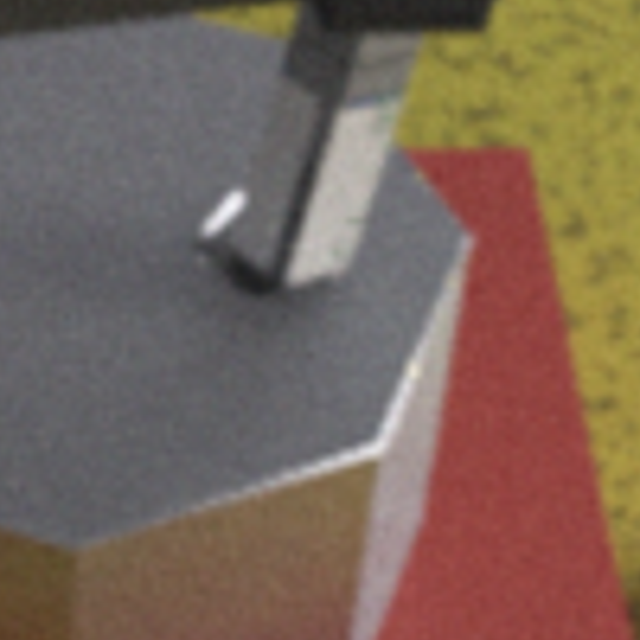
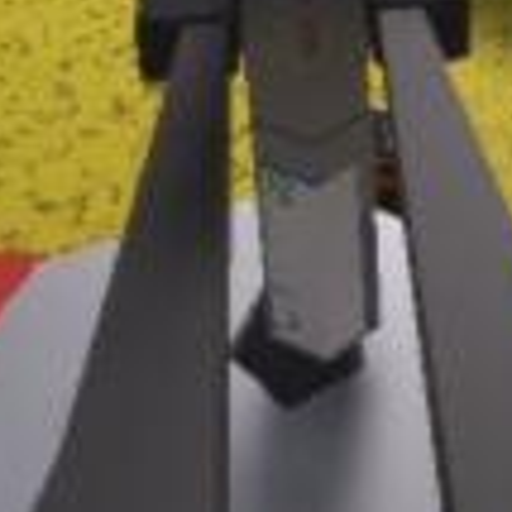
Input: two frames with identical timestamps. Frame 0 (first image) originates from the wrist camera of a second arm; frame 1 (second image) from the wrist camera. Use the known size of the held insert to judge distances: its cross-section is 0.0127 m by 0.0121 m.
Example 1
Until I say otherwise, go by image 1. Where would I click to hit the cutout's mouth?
[269, 244]

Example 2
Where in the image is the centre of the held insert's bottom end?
[287, 247]

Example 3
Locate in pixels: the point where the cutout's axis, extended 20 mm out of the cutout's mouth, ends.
[284, 102]

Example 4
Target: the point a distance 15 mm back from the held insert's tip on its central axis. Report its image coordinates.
[320, 141]

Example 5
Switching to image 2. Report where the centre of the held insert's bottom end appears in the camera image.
[324, 315]

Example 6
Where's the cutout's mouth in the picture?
[297, 339]

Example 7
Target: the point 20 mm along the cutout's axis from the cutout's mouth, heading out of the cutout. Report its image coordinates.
[283, 223]

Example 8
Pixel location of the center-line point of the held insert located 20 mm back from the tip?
[314, 176]

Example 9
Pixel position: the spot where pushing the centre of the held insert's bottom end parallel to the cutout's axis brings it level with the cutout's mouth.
[325, 328]

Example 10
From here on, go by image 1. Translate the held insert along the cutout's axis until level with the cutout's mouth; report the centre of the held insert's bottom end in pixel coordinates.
[285, 263]

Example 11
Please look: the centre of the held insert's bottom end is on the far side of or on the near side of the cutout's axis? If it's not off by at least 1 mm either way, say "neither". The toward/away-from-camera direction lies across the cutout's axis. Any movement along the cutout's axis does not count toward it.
near side

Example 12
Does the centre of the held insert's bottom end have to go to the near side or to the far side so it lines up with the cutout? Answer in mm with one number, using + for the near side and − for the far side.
-3

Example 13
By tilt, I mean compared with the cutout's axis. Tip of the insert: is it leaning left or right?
Left.

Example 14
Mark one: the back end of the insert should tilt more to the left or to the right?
left

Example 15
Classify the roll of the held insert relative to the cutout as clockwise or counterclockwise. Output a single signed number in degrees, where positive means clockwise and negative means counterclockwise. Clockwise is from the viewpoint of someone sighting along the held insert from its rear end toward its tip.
-10

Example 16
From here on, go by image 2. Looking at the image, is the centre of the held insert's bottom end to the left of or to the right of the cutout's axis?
right

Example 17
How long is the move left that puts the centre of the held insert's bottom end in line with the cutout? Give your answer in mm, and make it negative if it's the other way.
3
